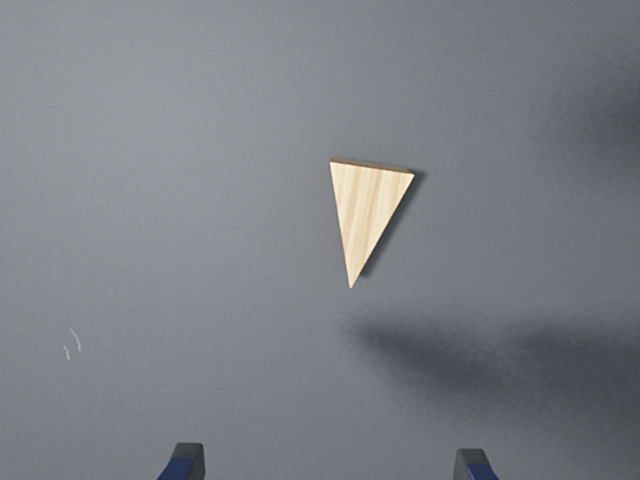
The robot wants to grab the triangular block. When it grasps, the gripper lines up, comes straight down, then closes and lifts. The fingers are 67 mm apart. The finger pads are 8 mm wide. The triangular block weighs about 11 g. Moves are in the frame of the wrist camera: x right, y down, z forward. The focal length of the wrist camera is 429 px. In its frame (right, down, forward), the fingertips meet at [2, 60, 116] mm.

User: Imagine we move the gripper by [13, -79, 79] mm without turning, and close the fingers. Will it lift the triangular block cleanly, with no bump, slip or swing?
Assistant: Yes.

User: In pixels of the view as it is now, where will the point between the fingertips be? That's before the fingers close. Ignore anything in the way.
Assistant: [353, 196]

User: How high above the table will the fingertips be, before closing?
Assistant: 6 mm

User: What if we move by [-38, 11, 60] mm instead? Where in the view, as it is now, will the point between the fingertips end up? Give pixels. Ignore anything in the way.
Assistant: [234, 411]

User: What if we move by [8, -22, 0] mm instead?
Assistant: [359, 380]

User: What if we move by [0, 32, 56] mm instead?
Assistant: [326, 469]

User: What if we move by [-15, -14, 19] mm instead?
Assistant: [281, 383]

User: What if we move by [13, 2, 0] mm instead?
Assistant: [377, 469]

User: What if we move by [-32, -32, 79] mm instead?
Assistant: [253, 301]
